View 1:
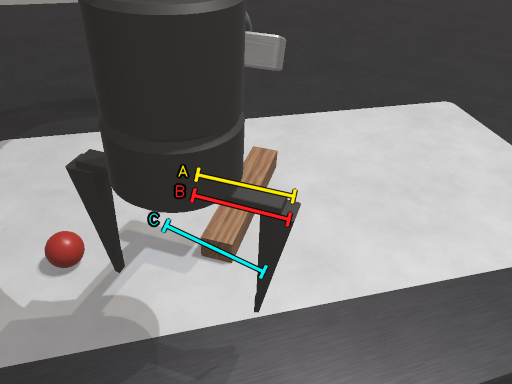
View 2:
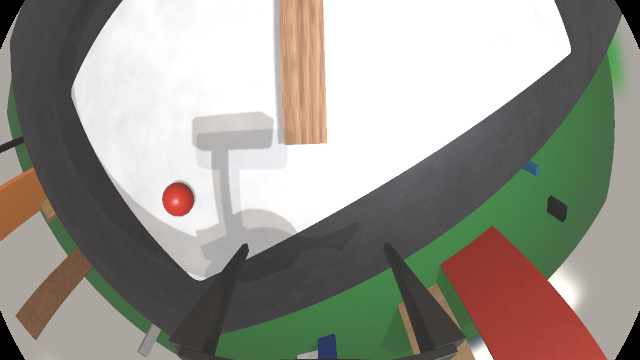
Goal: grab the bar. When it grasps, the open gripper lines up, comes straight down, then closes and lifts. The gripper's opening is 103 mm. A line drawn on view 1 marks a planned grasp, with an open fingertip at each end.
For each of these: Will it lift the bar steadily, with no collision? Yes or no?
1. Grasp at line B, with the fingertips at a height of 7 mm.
Yes
